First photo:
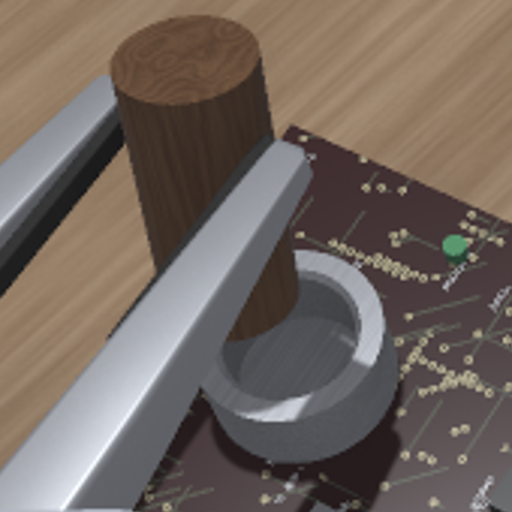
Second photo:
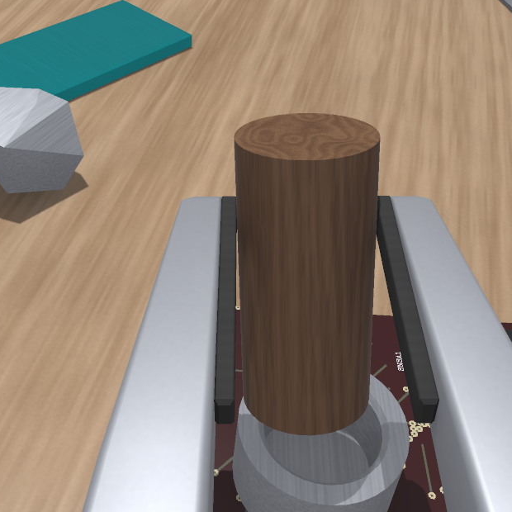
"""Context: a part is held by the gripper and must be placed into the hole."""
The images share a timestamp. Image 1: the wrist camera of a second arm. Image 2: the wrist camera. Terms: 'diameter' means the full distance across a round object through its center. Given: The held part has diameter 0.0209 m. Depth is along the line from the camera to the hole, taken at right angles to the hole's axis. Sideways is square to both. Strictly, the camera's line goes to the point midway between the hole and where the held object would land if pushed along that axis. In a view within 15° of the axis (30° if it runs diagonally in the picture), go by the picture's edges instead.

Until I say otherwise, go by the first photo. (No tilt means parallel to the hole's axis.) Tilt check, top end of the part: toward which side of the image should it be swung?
Left

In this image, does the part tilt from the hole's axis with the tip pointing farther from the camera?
No

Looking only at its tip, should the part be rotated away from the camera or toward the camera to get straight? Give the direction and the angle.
Away from the camera, 14°

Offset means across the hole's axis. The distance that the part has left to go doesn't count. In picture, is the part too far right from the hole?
No

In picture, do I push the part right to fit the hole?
Yes
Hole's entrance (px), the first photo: (286, 333)
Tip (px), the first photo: (232, 295)
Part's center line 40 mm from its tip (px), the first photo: (191, 89)
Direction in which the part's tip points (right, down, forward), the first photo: [0.03, 0.76, 0.64]
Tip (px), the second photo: (305, 392)
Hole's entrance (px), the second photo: (323, 424)
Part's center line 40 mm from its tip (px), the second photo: (306, 169)
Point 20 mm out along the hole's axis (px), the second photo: (340, 352)
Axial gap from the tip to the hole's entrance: 13 mm
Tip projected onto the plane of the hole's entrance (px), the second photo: (296, 437)
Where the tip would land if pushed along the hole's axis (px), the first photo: (250, 335)

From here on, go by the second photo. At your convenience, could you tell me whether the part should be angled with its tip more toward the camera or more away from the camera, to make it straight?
Away

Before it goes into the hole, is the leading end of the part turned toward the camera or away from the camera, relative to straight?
toward
